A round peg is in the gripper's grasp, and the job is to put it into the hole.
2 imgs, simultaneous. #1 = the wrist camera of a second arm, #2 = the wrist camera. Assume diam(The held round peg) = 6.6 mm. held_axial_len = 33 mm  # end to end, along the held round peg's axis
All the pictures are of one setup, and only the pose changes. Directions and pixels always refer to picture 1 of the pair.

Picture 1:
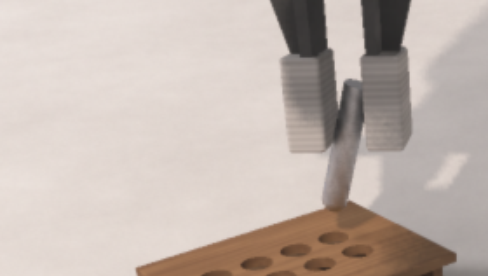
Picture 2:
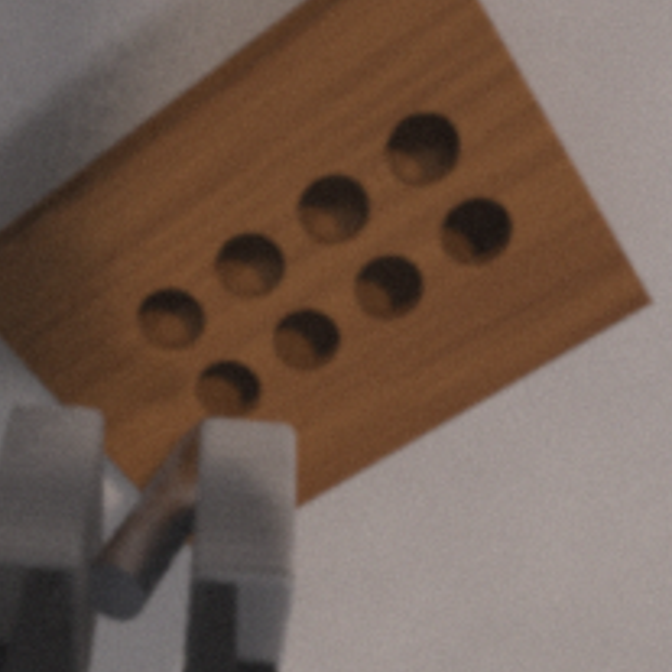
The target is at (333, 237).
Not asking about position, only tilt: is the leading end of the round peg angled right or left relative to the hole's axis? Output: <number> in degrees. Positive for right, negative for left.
-16.7
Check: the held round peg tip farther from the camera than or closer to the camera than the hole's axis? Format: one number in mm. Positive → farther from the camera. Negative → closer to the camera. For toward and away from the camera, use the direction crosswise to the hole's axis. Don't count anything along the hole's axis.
1.8
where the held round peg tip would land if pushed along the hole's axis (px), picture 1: (335, 234)

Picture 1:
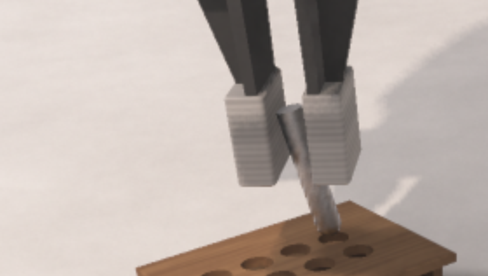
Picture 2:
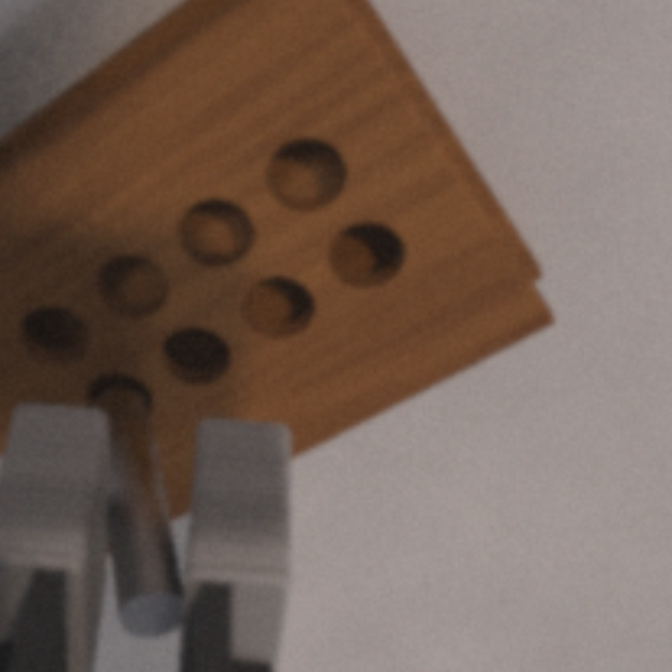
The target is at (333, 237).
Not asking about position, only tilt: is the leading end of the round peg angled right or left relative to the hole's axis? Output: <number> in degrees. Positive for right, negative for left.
11.6
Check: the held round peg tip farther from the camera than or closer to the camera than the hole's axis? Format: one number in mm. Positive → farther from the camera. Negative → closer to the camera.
-1.6
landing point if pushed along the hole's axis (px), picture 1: (333, 240)

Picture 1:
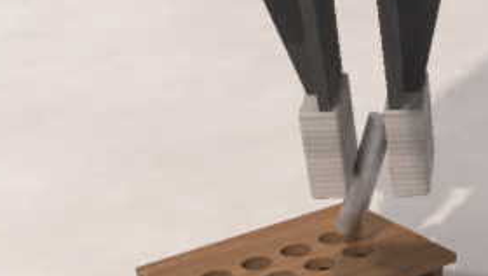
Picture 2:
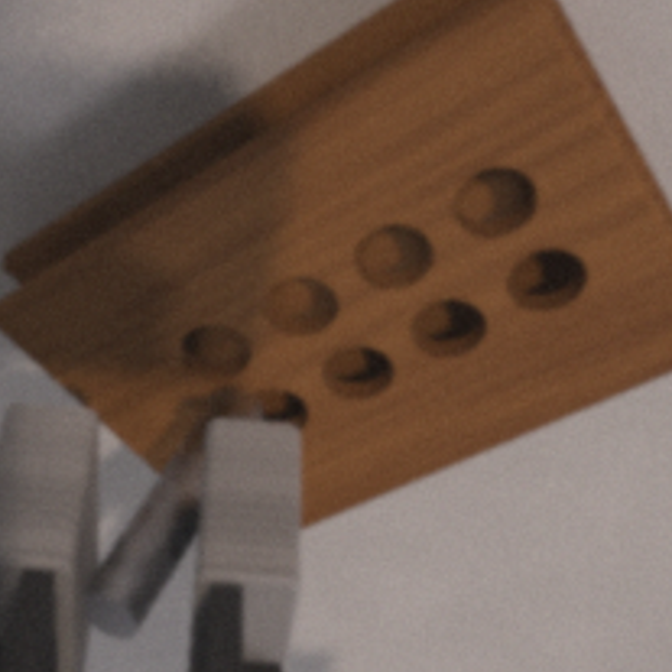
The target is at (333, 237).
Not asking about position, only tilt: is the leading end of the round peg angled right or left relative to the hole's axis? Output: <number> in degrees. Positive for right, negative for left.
-21.4
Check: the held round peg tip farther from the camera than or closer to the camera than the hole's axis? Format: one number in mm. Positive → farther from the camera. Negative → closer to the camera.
-2.9
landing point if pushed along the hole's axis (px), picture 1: (345, 241)

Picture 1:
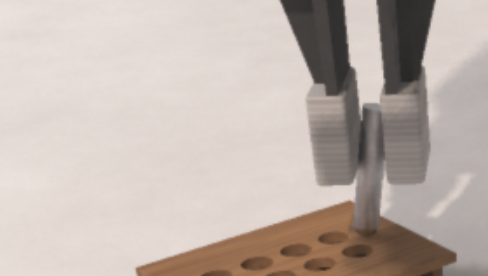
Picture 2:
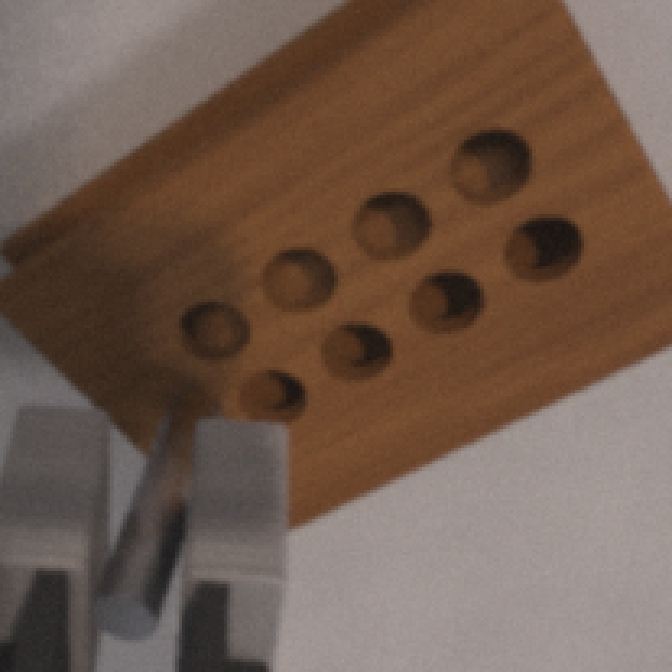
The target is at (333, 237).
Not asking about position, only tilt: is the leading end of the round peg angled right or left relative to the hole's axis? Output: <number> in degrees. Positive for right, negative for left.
-10.2
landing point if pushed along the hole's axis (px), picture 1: (365, 236)

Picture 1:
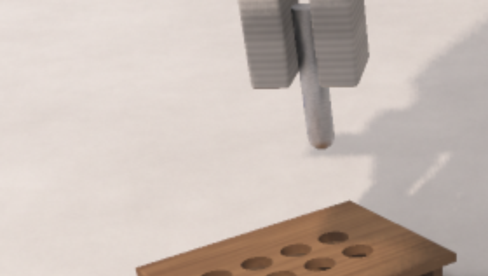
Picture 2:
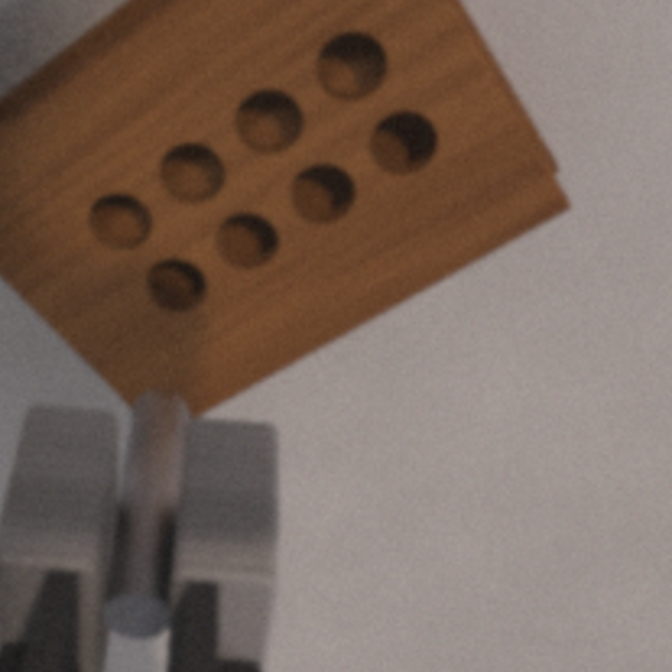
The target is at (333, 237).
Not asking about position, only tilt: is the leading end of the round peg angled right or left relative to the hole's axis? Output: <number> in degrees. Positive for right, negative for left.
0.0
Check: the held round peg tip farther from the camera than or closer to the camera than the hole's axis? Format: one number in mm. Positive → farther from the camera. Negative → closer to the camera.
0.0
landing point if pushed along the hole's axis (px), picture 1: (333, 237)
